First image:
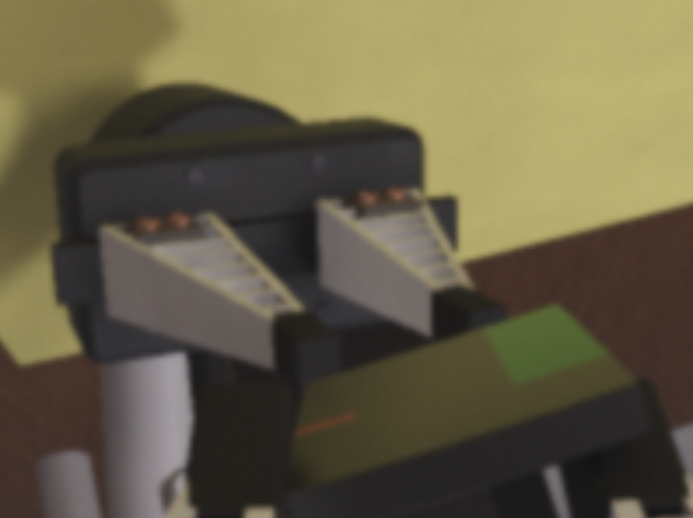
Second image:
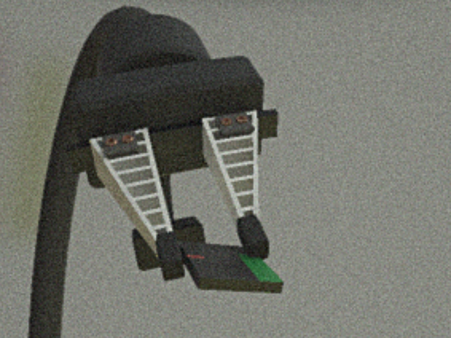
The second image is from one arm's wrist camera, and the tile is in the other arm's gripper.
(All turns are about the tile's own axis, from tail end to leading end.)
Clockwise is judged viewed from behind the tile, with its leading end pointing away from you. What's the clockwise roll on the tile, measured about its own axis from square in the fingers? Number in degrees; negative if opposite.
-18
